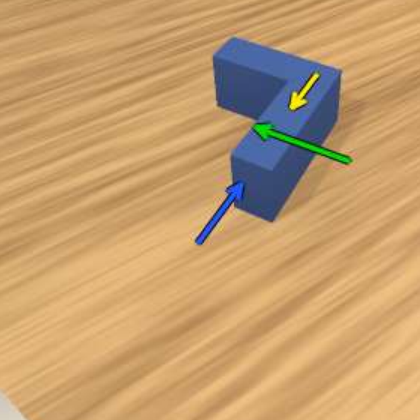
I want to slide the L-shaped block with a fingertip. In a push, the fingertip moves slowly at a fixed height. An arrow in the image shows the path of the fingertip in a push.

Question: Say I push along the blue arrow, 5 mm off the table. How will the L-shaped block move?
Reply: It slides along with almost no turn.
